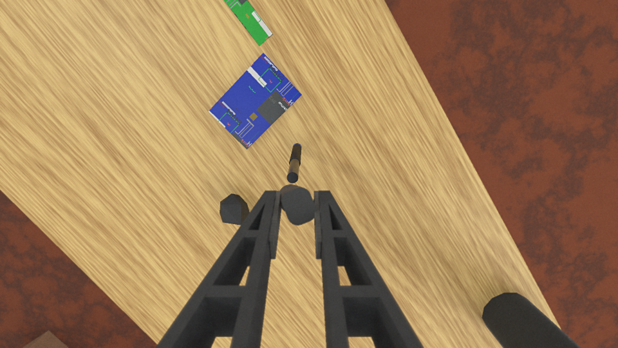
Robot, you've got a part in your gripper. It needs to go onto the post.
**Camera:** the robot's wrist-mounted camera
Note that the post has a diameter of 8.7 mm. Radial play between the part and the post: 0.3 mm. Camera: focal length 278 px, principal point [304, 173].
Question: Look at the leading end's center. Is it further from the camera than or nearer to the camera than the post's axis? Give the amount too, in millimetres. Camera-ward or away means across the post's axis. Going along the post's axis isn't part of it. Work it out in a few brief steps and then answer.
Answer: Leading end at [290, 196], post at [292, 177]
Gap along the axis ≈ 54.0 mm
Pushed straight on, it lands at [294, 171]
Its miss has a component of 5.9 px nearer to the camera
Scale that way ≈ 1.29 px/mm
Offset = 5.9 / 1.29 = 4.6 mm
Answer: 4.6 mm nearer
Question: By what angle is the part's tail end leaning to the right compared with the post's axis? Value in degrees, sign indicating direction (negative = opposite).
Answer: +4
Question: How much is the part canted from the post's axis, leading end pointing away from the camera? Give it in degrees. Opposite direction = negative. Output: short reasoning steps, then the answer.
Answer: Leading end at [290, 196]
50 mm back along its center line: [299, 206]
If it were straight, that would be at [284, 241]
The difference has a component of 34.4 px nearer to the camera
At about 2.42 px/mm, that's 34.4 / 2.42 = 14.2 mm
Its tail end leans asin(14.2 / 50) = 16° that way, so its leading end points further from the camera
Answer: +16
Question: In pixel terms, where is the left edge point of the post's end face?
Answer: [286, 176]
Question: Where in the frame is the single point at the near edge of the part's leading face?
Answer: [292, 184]
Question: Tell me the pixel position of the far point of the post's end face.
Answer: [291, 183]
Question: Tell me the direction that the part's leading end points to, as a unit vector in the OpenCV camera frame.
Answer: [-0.12, 0.01, 0.99]
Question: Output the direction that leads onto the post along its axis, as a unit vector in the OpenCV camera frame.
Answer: [0.00, -0.26, 0.97]
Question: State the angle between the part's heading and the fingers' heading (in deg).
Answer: 31
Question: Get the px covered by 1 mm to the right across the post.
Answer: 1.3
